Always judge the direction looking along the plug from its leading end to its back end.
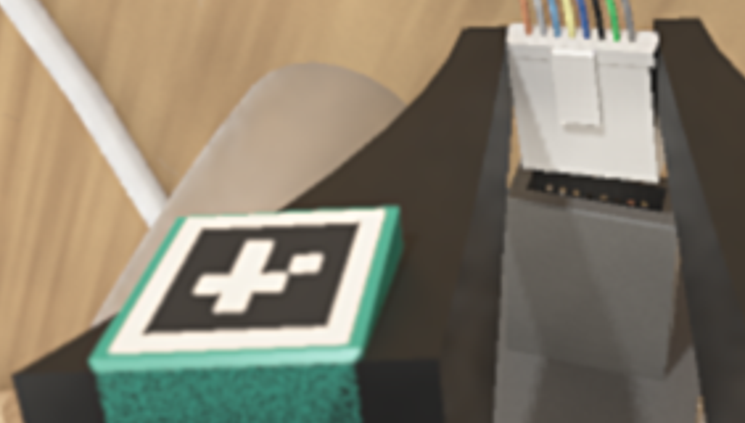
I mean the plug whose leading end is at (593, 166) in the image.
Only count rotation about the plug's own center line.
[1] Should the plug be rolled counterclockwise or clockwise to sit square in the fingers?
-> Clockwise
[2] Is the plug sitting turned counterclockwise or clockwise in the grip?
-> Counterclockwise
